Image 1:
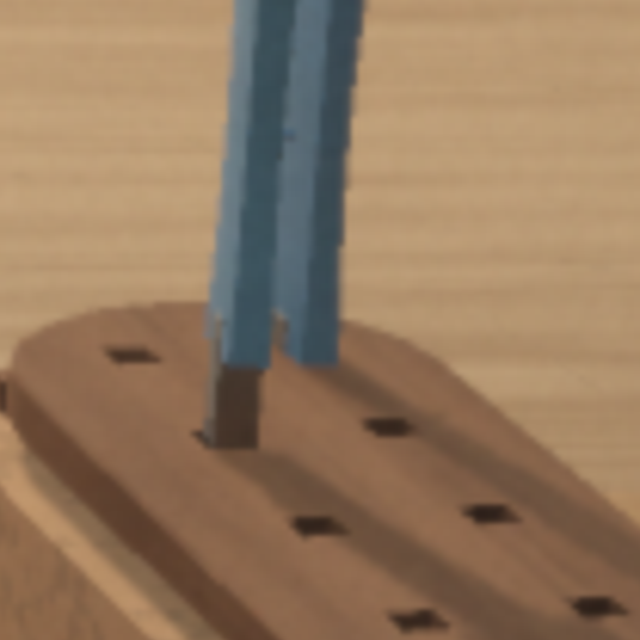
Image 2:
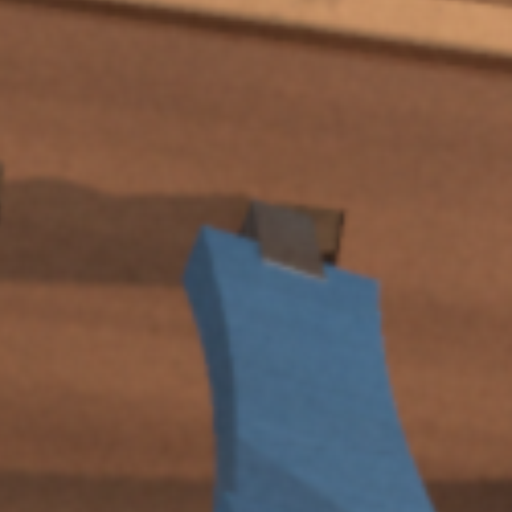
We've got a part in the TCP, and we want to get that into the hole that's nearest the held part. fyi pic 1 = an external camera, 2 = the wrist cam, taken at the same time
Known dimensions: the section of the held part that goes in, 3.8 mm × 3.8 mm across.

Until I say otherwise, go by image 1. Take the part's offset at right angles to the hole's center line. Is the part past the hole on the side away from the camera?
No

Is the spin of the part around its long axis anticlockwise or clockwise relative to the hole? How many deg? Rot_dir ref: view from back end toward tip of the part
clockwise, 11.4 deg

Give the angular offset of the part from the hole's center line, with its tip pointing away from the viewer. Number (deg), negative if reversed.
-5.3
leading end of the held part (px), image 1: (230, 443)
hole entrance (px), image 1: (220, 438)
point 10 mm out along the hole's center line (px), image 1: (229, 324)
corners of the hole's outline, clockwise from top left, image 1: (188, 431), (235, 428), (253, 445), (206, 448)
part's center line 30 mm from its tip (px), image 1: (257, 86)
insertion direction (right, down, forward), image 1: [-0.08, 0.93, 0.36]
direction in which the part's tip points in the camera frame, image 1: [-0.09, 0.96, 0.27]
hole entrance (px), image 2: (306, 238)
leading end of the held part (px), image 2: (271, 234)
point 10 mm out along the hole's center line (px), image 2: (305, 290)
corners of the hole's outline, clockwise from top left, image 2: (277, 201), (345, 211), (334, 276), (267, 266)
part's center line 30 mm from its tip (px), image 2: (309, 436)
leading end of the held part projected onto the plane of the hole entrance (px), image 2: (271, 232)
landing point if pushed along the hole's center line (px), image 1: (229, 447)

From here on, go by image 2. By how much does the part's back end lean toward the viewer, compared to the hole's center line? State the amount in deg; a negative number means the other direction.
-2.8

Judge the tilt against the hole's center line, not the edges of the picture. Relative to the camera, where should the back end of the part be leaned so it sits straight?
Toward the camera
